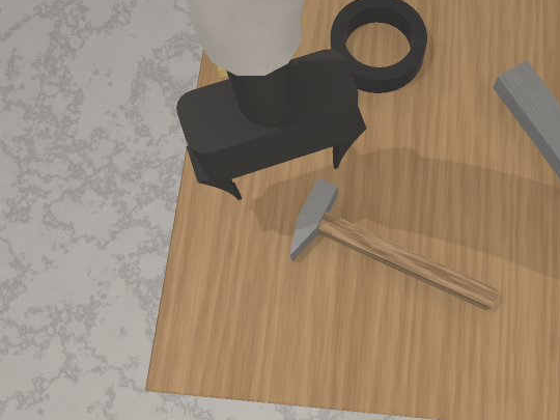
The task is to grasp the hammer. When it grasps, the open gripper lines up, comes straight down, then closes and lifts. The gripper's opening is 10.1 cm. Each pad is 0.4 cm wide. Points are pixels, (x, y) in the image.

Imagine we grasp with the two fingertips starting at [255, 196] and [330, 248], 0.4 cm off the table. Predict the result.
It's held firmly, and lifts cleanly.
